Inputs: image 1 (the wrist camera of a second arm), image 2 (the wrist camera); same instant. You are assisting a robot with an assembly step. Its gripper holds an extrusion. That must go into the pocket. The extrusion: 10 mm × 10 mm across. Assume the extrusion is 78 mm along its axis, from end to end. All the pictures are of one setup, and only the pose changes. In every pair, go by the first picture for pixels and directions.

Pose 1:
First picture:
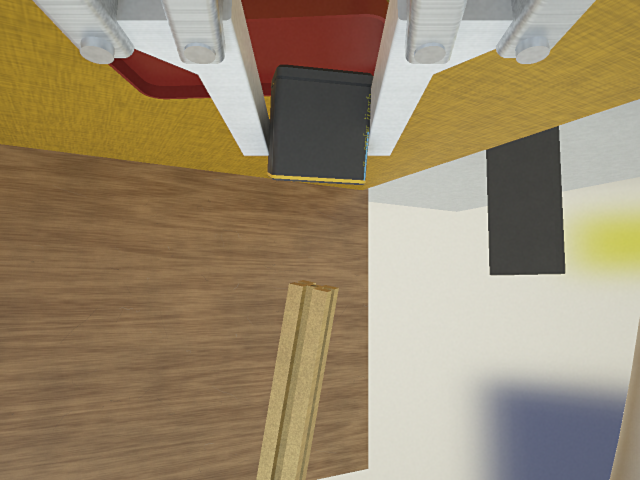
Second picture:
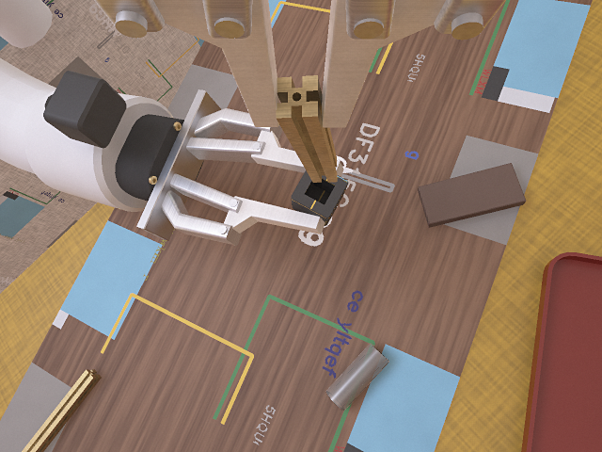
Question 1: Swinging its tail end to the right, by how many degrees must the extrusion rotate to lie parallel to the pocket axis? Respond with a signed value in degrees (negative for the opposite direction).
6
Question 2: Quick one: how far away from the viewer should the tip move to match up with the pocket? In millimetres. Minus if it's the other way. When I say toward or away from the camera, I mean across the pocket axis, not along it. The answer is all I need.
-0.4
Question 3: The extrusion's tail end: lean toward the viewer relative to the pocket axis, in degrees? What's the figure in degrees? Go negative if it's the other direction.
6
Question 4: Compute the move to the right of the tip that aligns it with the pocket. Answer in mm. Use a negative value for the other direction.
-2.0
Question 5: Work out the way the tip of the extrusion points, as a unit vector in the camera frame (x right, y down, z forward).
[0.17, -0.98, -0.06]

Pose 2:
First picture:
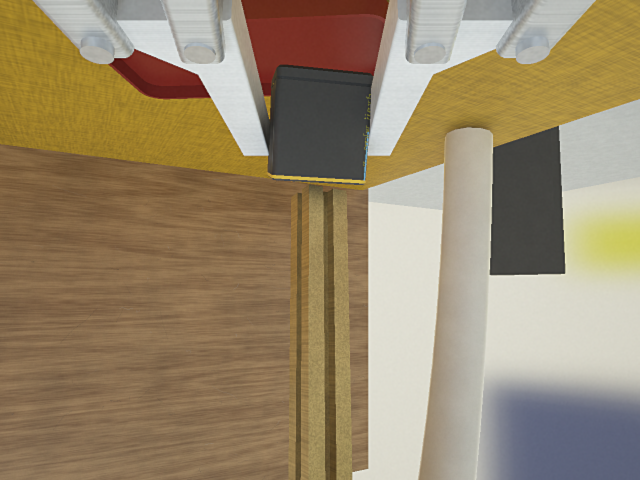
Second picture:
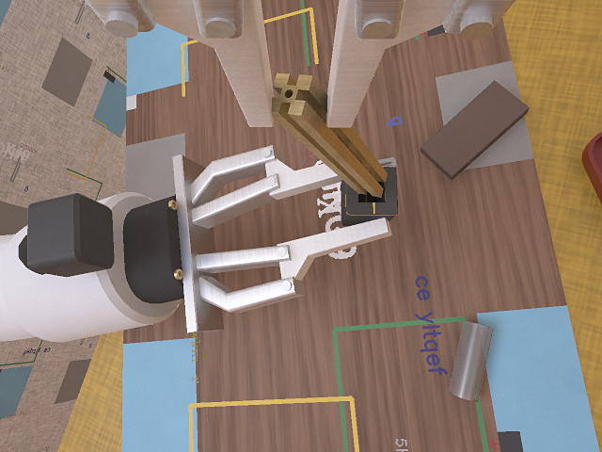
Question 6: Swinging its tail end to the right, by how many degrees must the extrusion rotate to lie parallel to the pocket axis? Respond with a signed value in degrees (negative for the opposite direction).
-4
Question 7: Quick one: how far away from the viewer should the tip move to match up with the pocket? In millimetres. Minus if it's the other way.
-0.1
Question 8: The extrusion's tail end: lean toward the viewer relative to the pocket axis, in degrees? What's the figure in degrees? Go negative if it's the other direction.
23
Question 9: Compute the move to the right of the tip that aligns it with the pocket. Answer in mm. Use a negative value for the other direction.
-1.5
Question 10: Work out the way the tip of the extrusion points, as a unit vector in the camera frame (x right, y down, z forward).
[-0.01, -0.97, 0.24]

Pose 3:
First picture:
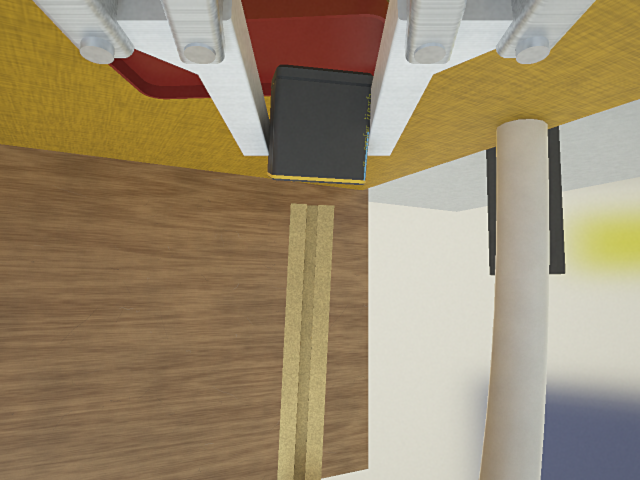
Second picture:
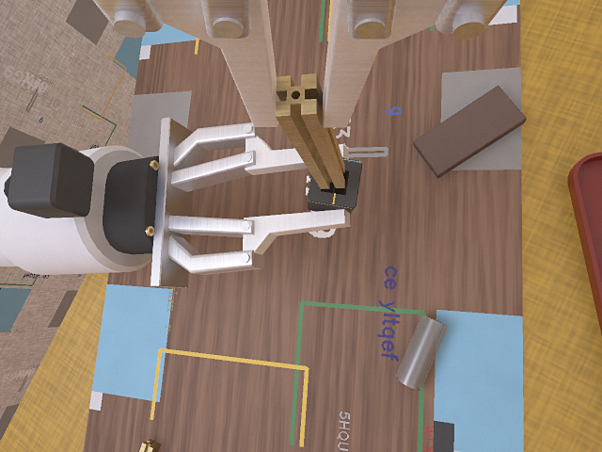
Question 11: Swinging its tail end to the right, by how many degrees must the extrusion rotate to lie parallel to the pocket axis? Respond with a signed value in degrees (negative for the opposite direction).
-1
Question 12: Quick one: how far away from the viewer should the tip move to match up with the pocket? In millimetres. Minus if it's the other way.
1.5
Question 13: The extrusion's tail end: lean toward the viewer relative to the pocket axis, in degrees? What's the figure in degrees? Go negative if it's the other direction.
10
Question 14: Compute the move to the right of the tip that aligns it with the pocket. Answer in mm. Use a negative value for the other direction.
-0.3
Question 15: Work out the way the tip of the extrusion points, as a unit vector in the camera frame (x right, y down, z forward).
[0.05, -1.00, 0.01]

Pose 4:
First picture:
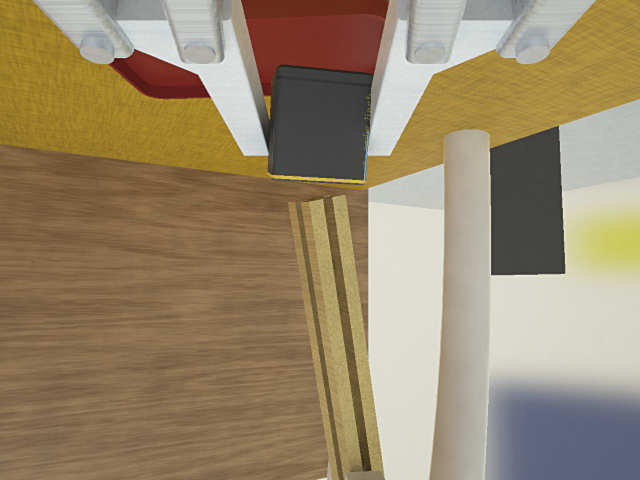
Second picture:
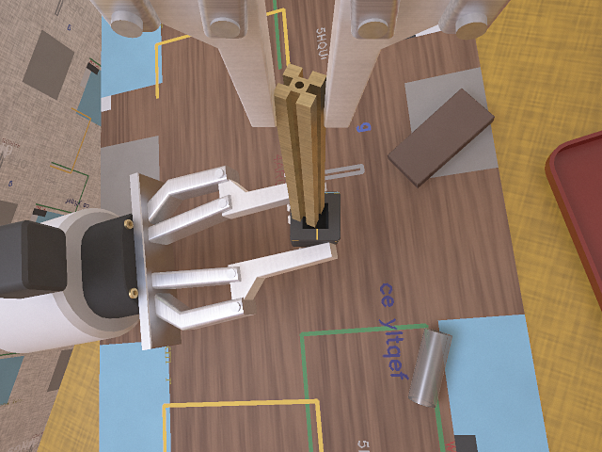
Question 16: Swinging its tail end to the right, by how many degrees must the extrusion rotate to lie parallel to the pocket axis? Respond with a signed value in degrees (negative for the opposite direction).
-12
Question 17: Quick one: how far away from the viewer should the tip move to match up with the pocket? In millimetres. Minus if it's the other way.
2.9
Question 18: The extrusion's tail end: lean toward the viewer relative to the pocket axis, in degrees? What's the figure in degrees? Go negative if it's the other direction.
1
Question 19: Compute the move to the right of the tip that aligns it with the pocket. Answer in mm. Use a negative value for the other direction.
-1.0
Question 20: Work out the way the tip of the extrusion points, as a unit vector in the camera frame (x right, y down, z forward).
[-0.15, -0.98, -0.16]

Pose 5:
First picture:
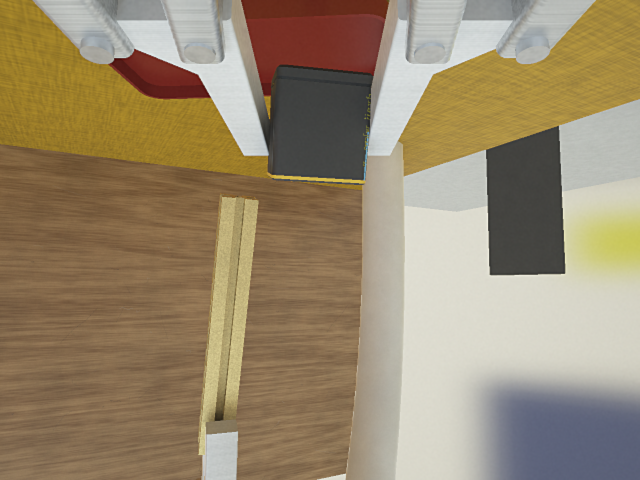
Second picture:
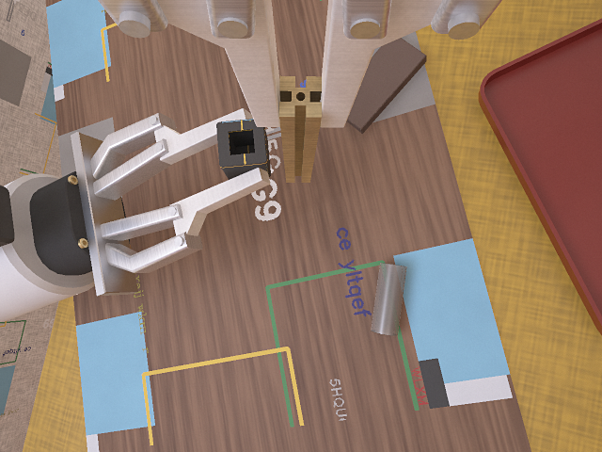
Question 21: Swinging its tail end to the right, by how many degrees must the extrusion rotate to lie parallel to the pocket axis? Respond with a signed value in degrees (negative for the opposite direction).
4
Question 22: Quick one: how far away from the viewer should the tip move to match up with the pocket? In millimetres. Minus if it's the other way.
-22.1
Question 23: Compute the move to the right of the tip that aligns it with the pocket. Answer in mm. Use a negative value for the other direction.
19.1
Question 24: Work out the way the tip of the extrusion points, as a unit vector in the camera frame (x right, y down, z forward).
[0.13, -0.98, -0.17]
